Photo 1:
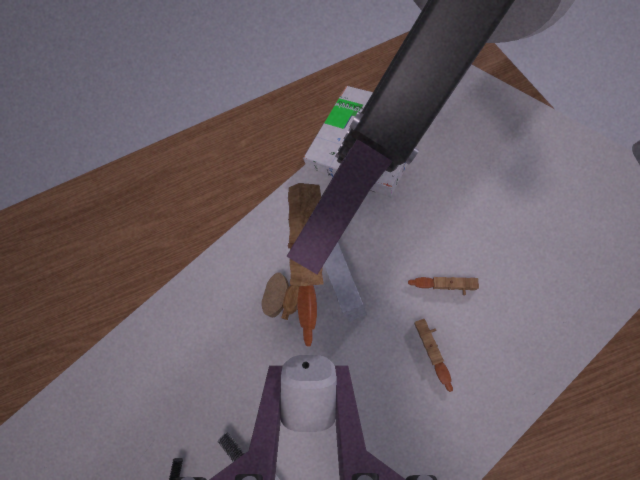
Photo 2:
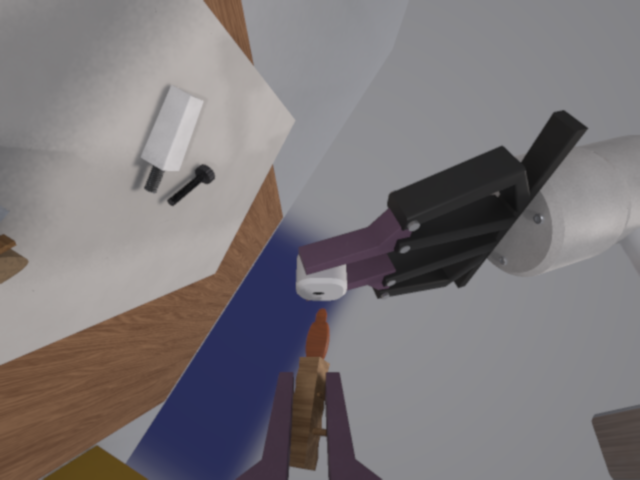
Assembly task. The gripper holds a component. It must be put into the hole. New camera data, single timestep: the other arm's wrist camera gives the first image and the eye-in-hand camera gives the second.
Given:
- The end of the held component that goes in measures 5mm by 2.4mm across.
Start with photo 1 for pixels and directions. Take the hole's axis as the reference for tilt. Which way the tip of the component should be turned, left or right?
It should be turned to the left.
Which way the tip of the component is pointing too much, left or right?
It points too much to the right.
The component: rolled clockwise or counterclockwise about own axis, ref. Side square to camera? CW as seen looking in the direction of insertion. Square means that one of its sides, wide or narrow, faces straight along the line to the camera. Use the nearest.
Counterclockwise
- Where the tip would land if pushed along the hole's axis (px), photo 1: (307,367)
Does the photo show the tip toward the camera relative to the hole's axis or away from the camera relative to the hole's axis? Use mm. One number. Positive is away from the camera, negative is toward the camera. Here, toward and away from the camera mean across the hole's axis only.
-1.6
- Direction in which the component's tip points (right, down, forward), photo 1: [0.03, 1.00, -0.05]
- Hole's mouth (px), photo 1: (305,365)
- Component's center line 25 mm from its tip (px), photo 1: (306,271)
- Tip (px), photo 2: (322,309)
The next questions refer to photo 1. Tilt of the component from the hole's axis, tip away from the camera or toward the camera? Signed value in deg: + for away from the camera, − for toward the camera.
-8.5
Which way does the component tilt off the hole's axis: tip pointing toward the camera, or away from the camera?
Toward
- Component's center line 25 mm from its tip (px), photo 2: (313,372)
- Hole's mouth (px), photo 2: (318,293)
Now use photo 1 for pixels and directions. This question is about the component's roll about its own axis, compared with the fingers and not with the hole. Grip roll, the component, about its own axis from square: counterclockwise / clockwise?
Counterclockwise
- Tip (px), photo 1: (308,345)
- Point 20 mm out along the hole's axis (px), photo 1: (306,308)
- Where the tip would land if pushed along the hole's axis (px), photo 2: (322,292)
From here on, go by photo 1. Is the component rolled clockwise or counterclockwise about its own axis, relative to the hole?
Counterclockwise
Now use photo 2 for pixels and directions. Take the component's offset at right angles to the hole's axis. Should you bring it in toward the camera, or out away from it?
Out away from it
